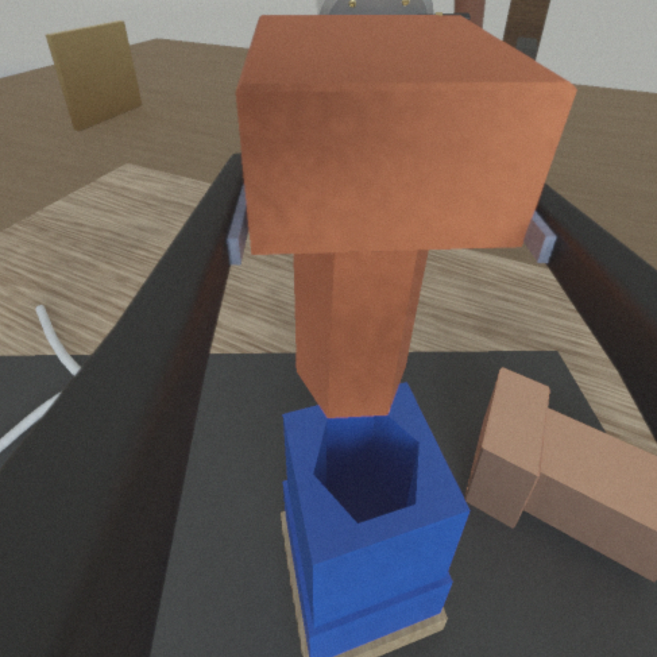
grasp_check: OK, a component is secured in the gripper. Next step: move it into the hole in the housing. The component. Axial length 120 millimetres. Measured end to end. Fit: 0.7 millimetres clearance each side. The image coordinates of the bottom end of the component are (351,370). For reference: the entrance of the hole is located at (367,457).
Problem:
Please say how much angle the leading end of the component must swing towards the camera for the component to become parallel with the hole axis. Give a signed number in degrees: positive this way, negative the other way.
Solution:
3

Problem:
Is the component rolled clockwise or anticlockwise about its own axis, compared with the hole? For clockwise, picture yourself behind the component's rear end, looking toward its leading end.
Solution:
Clockwise

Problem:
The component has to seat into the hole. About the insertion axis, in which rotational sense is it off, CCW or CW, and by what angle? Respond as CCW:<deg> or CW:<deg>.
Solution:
CW:12

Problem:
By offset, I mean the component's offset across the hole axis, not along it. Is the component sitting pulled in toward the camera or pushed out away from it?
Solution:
Pushed out away from the camera, 14.0 mm.

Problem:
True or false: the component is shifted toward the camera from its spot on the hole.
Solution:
False
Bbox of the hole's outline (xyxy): [315, 407, 418, 521]
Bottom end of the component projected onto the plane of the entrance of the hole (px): (348,417)

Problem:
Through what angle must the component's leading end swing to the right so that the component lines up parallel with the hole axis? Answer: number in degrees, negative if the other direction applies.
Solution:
1

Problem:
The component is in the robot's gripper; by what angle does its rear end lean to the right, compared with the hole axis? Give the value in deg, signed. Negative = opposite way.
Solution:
1
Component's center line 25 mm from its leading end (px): (355,326)
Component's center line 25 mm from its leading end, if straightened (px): (354,323)
